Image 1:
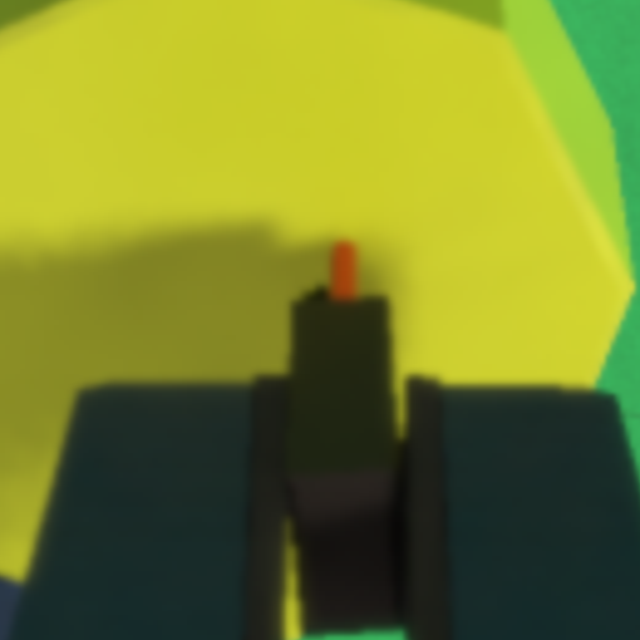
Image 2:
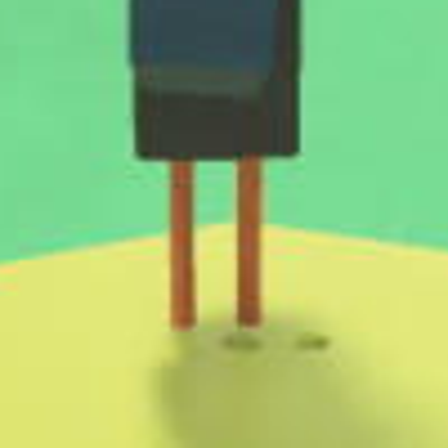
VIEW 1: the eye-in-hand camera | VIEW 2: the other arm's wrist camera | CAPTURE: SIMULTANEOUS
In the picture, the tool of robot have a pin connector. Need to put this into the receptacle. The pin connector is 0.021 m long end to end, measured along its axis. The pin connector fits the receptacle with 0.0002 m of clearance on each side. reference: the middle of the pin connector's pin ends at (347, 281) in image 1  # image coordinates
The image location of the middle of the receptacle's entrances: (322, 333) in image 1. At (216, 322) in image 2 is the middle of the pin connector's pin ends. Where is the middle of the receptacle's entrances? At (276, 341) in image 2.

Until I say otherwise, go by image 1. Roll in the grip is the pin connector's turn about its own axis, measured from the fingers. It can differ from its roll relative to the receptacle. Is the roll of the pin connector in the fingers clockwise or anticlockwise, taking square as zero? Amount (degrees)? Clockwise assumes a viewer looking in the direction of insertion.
anticlockwise, 5 degrees

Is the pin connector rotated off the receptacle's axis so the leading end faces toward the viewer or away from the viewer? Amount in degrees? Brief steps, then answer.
Leading end at (347, 281)
20 mm back along its center line: (346, 544)
If it were straight, that would be at (346, 544)
The difference has a component of 0.0 px away from the viewer
At about 26.56 px/mm, that's 0.0 / 26.56 = 0.0 mm
Its tail end leans asin(0.0 / 20) = 0° that way
=> 0 degrees

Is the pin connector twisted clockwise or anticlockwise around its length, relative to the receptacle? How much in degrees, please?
anticlockwise, 1 degree
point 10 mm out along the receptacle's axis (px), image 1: (320, 458)
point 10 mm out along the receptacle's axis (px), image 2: (278, 95)
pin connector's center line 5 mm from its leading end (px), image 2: (215, 202)
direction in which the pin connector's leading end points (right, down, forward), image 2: [0.00, 0.91, 0.41]
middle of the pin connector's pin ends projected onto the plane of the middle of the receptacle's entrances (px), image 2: (216, 330)
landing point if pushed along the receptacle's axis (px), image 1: (347, 278)

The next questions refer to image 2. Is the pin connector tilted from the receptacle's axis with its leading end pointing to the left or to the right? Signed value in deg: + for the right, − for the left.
0

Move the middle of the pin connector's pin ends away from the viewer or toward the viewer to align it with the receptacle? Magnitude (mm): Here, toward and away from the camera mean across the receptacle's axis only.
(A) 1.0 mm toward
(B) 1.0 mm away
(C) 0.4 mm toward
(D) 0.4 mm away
A

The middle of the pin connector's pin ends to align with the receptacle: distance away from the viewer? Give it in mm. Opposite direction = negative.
-1.0
